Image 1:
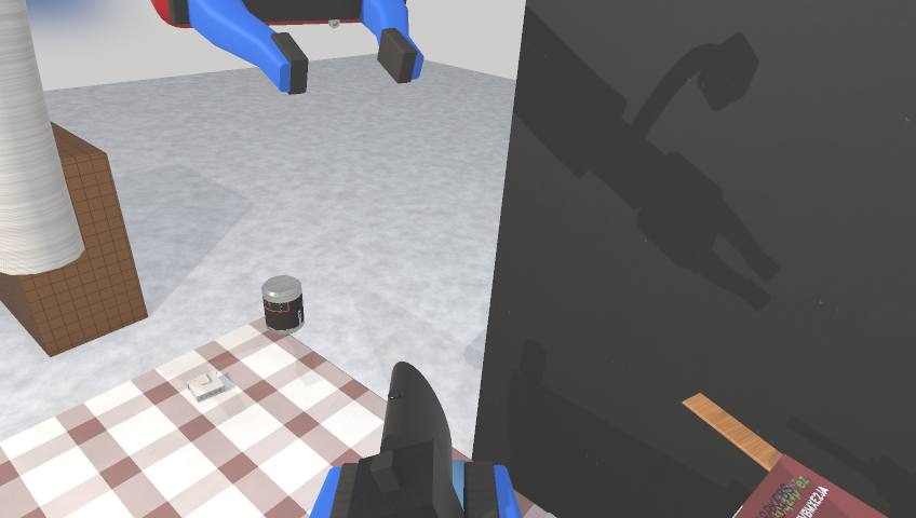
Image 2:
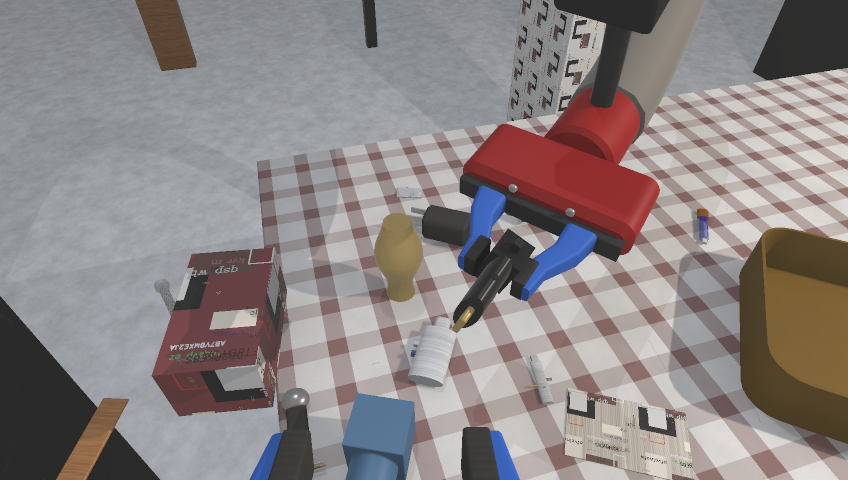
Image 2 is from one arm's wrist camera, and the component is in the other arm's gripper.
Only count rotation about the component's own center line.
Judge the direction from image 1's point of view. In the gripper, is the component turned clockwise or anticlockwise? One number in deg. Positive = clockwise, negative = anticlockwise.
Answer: -18
